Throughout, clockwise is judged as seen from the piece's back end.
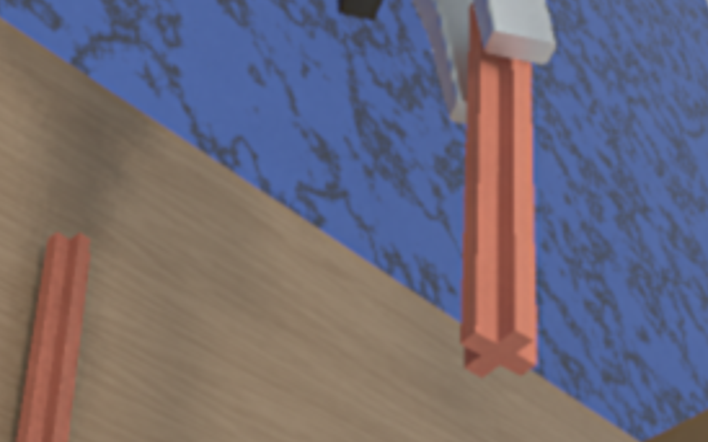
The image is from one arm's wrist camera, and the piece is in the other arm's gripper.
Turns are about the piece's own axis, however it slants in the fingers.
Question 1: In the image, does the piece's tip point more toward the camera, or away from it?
toward

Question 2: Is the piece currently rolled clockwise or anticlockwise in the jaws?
anticlockwise

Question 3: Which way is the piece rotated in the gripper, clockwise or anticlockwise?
anticlockwise
